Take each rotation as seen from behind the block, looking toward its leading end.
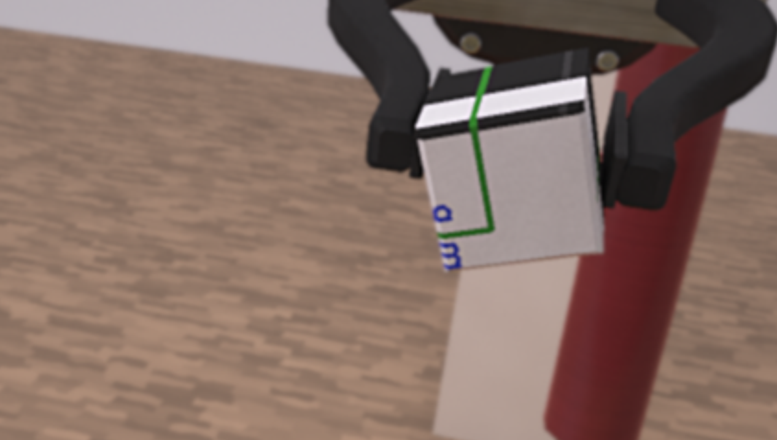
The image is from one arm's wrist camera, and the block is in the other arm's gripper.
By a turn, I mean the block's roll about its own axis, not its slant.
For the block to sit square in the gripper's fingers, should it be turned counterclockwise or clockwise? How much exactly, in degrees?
18.5° counterclockwise
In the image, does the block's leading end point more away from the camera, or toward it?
Toward
